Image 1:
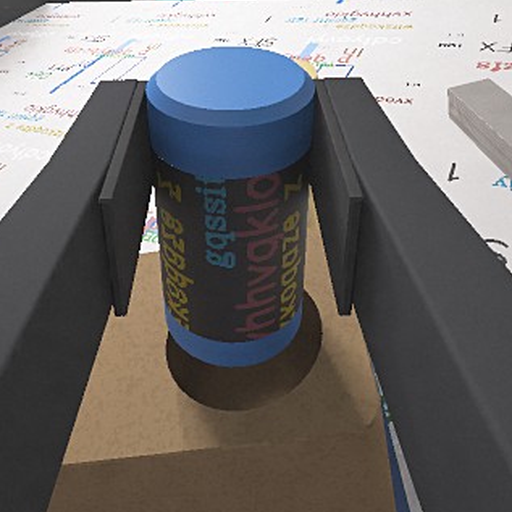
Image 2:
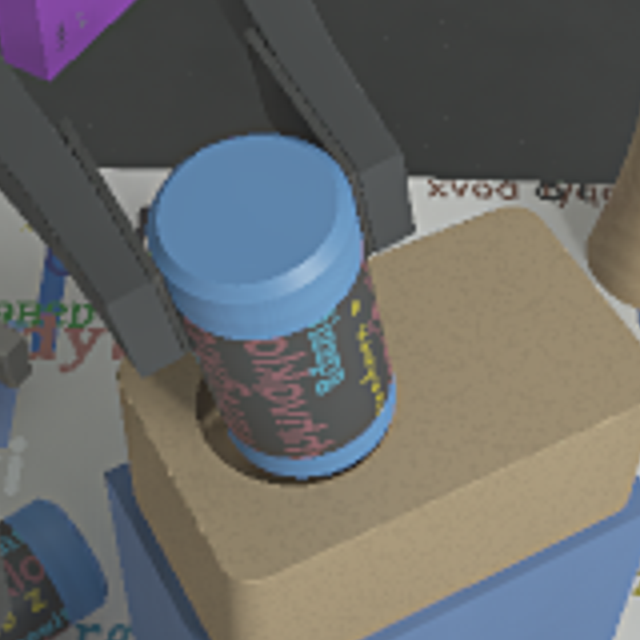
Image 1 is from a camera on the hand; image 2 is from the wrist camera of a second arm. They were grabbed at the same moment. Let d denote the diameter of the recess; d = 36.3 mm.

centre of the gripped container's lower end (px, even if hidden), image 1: (233, 311)
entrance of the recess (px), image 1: (242, 332)
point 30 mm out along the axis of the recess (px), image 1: (214, 232)
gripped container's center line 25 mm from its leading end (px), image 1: (232, 227)
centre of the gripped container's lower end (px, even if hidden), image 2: (311, 404)
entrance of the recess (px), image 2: (294, 402)
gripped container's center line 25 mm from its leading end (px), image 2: (288, 333)
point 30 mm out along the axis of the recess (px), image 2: (294, 300)
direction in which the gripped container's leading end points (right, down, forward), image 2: [0.06, 0.53, 0.85]
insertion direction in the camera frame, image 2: [-0.09, 0.62, 0.78]
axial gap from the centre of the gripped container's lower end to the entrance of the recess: 2.8 mm
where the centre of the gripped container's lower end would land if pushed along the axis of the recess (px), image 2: (311, 413)
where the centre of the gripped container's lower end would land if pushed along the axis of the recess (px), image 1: (235, 319)
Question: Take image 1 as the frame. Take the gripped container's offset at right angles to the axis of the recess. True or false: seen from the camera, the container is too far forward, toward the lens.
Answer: False
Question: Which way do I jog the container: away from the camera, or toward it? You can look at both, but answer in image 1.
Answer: toward
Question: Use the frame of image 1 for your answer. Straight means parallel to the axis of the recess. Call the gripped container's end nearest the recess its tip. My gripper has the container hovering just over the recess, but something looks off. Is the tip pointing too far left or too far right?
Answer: Too far left.
